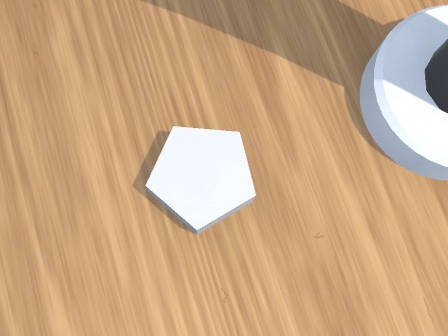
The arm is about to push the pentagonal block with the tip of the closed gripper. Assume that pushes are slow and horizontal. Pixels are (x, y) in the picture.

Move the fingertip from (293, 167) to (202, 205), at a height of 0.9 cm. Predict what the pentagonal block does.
It slides, and turns clockwise by about 40° (seen from above).
